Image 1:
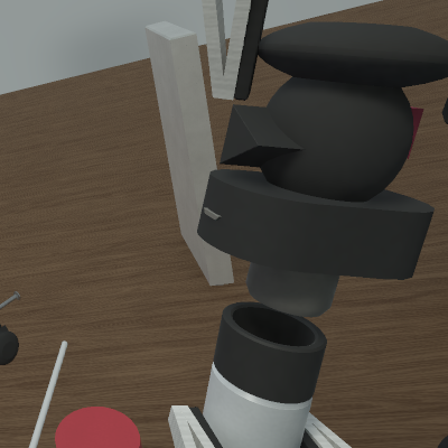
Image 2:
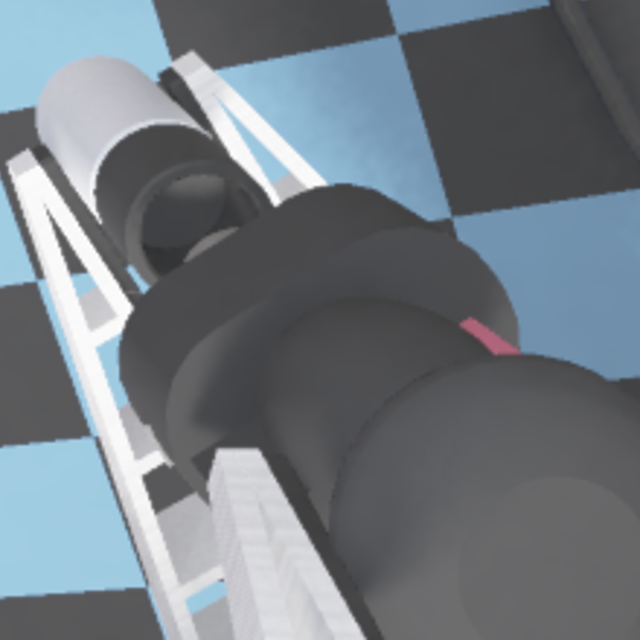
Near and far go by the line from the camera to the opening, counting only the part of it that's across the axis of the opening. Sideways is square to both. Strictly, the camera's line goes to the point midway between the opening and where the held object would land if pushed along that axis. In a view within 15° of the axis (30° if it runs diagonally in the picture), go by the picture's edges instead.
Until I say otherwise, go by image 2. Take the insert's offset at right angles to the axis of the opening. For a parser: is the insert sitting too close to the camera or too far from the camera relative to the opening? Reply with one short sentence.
It is too far from the camera.
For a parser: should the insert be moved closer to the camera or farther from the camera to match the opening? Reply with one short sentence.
It should be moved closer to the camera.
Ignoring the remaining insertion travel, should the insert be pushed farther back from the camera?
No.
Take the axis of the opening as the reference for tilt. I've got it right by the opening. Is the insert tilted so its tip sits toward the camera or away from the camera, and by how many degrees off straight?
Tip away from the camera, 2°
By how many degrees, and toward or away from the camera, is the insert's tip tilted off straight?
2 degrees, away from the camera.
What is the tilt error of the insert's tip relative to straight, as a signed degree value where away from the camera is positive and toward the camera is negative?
+2°
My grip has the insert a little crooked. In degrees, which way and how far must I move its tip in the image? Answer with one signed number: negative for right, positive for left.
-4°
